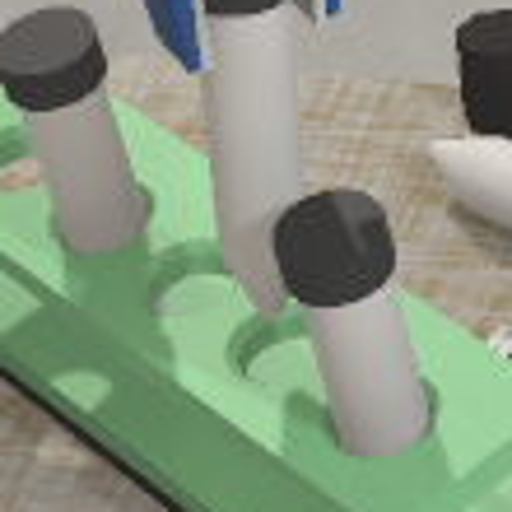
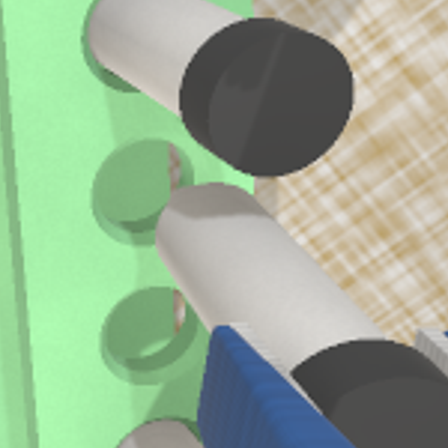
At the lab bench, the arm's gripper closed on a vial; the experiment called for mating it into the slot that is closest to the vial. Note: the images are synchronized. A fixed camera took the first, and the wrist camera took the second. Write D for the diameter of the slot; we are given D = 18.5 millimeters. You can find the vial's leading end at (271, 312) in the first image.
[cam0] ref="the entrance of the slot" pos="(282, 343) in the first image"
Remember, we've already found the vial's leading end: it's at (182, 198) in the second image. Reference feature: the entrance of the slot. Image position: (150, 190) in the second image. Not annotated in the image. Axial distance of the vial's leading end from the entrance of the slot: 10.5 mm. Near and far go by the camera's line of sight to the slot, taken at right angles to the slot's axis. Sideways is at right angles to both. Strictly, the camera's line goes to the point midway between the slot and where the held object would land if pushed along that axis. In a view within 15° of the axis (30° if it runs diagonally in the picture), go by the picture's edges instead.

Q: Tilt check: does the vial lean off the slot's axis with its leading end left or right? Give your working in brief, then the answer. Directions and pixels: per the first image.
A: Leading end at (271, 312)
50 mm back along its center line: (250, 94)
If it were straight, that would be at (210, 111)
The difference has a component of 43.2 px right
At about 5.5 px/mm, that's 43.2 / 5.5 = 7.9 mm
Its rear end leans asin(7.9 / 50) = 9° that way, so its leading end points left
Answer: Left
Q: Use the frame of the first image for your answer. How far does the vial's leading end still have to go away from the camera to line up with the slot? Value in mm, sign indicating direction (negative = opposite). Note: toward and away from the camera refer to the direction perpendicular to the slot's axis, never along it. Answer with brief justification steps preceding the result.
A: The first image: leading end at (271, 312), slot at (282, 343)
The second image: leading end at (182, 198), slot at (150, 190)
Let g be the gap along the axis, d the offset away from the first image's camera, and s the offset to the right in the first image
s ≈ -0.3 mm
In the first image it looks 6.2 mm out along the axis: 0.75 g + 0.66 d = 6.2
In the second image it looks -2.4 mm across the axis (down is positive): 0.93 d + 0.36 s = -2.4
Solving: g = 10.4 mm, d = -2.5 mm
Answer: +2.5
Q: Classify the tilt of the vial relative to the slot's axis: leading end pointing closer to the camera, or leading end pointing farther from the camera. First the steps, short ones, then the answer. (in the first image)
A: If it were straight, the vial would be seen about 49° from end-on
It's seen about 52° from end-on
Its rear end leans 52 - 49 = 3° farther from the camera, so its leading end points closer to the camera
Answer: Closer
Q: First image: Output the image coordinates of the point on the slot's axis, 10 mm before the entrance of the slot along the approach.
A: (271, 305)
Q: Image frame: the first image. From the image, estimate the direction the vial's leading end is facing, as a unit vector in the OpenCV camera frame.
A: [0.05, 0.88, 0.48]
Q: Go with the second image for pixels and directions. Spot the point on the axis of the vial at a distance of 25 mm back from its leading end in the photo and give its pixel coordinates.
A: (228, 255)
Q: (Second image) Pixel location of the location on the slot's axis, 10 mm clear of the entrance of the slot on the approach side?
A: (174, 210)
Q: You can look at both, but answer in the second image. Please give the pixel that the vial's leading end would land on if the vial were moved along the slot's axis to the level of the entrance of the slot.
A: (157, 178)
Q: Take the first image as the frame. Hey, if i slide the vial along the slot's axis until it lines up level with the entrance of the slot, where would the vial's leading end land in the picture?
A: (283, 352)
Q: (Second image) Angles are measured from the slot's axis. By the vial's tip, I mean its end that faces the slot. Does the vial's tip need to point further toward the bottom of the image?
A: Yes
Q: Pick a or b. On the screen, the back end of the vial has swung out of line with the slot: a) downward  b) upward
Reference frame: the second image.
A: a
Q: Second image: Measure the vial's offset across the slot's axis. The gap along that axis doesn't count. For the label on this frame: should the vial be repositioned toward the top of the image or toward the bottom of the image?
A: Bottom
